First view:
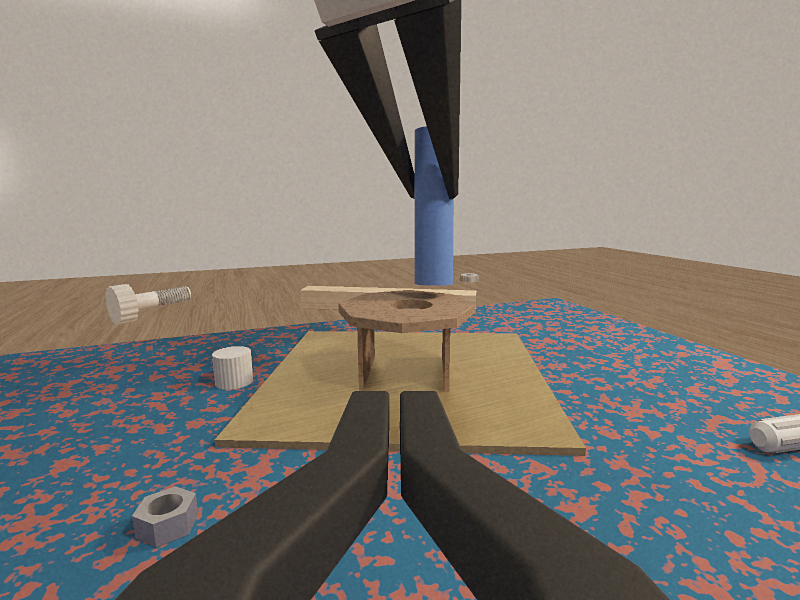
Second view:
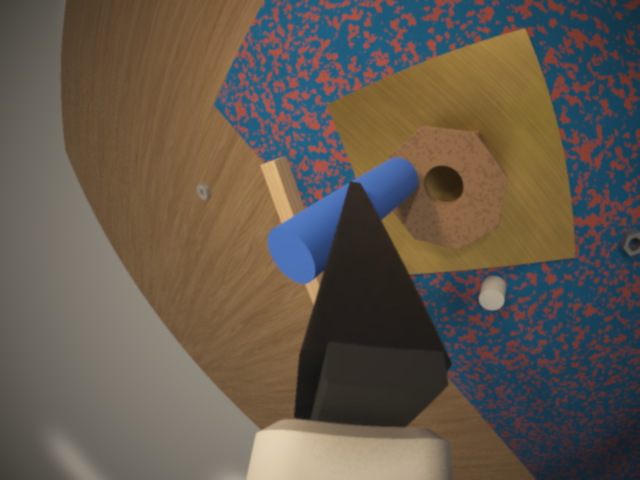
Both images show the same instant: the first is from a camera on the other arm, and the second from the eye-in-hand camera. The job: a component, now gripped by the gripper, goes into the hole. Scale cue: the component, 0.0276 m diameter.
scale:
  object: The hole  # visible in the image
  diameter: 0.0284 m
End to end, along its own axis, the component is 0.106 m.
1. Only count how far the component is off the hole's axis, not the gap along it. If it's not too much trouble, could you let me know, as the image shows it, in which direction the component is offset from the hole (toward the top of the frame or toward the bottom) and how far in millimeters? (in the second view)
Toward the top of the frame, 2.0 mm
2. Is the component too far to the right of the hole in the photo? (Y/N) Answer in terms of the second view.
N
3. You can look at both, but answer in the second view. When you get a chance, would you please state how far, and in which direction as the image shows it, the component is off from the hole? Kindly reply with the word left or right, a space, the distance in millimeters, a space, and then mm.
left 29.1 mm
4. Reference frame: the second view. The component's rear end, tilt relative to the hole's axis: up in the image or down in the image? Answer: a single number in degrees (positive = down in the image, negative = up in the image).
3
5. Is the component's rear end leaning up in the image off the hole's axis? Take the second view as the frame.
No
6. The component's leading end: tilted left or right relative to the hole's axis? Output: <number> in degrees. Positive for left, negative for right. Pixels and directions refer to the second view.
-5
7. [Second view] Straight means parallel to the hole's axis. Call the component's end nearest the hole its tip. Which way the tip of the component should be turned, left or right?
It should be turned to the left.
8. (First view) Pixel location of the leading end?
[433, 283]
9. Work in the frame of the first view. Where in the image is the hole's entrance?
[411, 304]
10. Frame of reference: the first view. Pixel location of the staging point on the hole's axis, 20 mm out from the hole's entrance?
[411, 275]
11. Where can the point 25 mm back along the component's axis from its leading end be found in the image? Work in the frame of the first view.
[433, 248]
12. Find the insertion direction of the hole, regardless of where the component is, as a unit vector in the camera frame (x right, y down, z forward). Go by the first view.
[0.00, 0.97, 0.22]
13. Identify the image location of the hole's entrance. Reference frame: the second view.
[443, 185]
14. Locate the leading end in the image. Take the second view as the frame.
[399, 177]
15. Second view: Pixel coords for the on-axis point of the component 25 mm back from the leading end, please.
[382, 189]
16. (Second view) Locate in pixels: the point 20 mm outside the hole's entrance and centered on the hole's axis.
[436, 195]
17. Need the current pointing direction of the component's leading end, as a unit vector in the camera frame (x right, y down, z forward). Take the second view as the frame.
[0.61, -0.46, 0.65]
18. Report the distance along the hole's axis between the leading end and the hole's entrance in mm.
9.3 mm
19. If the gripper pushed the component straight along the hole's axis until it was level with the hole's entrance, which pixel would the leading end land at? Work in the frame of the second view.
[403, 173]
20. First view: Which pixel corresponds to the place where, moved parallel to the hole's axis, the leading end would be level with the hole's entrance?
[433, 296]
